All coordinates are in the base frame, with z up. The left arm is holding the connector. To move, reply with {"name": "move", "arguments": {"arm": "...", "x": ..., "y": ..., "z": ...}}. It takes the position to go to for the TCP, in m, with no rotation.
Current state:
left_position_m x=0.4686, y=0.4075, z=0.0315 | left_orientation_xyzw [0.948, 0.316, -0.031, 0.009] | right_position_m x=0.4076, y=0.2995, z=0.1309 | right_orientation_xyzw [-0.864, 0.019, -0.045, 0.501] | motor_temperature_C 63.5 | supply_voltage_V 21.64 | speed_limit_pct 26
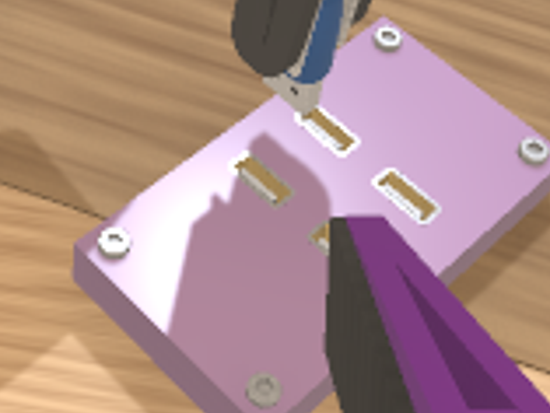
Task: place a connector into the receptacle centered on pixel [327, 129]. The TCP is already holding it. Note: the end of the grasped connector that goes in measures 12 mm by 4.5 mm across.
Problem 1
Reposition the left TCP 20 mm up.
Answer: {"name": "move", "arguments": {"arm": "left", "x": 0.4686, "y": 0.4075, "z": 0.0515}}
